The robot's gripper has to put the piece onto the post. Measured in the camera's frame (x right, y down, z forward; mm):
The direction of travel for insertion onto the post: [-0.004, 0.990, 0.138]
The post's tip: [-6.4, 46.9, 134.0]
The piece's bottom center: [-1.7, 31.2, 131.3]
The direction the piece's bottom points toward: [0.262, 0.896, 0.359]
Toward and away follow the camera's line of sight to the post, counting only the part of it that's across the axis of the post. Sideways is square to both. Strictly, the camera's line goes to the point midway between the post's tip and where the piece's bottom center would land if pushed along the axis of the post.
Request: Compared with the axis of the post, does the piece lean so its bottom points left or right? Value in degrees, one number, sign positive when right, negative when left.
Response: 16
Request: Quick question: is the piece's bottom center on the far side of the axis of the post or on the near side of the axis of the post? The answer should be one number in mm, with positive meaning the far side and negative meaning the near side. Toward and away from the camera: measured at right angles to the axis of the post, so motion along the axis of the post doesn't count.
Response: -0.7
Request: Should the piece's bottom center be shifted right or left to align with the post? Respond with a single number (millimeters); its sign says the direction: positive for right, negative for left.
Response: -4.6
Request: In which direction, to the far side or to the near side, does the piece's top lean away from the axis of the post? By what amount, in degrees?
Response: 14° to the near side
